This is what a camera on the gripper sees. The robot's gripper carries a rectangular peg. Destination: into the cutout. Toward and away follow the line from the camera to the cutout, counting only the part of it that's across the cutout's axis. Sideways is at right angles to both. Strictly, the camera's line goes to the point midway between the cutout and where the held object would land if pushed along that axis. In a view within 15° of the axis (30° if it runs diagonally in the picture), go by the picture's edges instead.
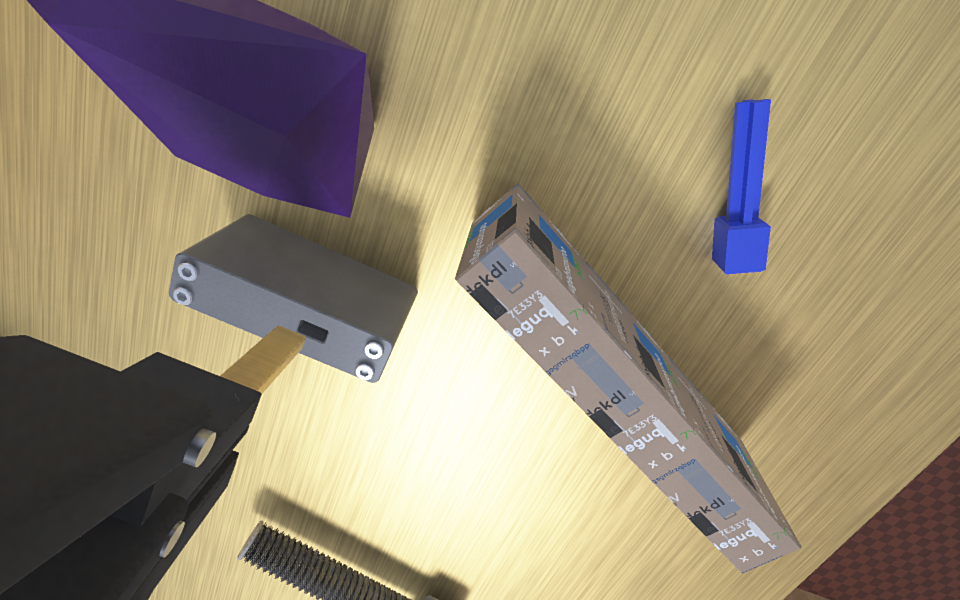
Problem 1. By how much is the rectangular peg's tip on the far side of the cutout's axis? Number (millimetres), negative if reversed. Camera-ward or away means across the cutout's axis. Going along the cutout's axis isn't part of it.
-1.9
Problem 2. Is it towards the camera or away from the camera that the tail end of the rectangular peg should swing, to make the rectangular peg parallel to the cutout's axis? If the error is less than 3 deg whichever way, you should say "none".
Away
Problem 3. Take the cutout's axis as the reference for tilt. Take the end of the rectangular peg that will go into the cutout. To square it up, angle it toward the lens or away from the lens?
Toward the lens
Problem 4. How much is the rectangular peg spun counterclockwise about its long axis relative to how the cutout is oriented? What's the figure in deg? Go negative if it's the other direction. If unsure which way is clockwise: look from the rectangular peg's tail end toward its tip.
0
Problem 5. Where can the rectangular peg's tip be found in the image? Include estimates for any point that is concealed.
(290, 336)
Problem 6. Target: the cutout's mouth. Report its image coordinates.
(312, 331)
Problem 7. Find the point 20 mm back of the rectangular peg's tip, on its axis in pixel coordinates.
(263, 363)
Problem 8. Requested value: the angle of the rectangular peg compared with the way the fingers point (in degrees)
0
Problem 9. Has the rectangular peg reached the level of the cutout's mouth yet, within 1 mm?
No
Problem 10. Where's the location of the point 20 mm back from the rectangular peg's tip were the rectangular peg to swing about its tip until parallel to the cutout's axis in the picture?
(258, 374)
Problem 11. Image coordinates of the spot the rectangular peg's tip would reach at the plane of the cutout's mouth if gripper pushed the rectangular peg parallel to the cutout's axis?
(304, 319)
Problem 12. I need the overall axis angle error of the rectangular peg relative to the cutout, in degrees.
11
